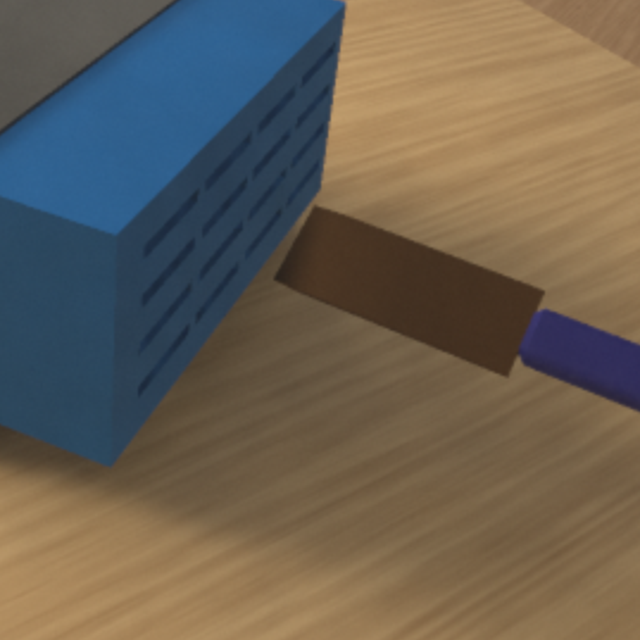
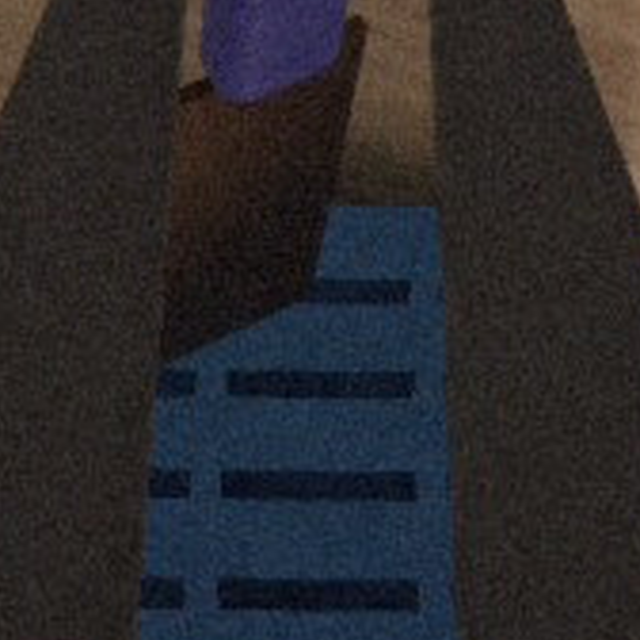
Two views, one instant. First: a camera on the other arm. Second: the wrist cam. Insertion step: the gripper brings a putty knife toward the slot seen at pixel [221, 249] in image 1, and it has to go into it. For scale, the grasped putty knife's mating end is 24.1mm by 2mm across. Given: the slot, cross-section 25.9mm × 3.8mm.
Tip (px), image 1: (294, 242)
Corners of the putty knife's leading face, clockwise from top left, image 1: (314, 204), (314, 206), (273, 280), (273, 278)
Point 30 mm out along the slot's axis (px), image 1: (331, 286)
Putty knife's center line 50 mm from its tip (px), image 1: (473, 312)
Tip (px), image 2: (225, 333)
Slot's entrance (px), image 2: (320, 384)
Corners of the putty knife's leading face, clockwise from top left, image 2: (142, 368), (302, 292), (305, 298), (145, 375)
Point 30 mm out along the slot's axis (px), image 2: (324, 280)
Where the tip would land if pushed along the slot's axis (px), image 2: (228, 382)
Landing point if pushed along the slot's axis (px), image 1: (242, 225)
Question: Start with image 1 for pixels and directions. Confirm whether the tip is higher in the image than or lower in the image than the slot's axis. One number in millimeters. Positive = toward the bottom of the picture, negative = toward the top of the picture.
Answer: -7.7
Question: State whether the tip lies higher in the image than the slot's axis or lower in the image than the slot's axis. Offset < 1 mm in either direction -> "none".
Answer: Higher
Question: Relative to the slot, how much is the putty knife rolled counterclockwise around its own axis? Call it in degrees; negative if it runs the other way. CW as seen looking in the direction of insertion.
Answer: 29.4
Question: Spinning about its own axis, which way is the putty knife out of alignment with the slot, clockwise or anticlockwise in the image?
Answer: It's out anticlockwise.
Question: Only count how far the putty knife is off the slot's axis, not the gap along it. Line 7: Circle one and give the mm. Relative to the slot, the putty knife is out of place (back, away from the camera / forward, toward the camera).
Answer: Back, away from the camera, 10.1 mm
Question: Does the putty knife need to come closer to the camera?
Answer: Yes.
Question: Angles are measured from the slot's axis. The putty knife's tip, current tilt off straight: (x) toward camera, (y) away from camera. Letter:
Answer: y
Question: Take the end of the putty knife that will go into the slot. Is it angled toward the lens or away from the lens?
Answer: Away from the lens
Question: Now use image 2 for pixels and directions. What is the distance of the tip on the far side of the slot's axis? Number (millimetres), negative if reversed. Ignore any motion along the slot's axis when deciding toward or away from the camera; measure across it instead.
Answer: 0.6
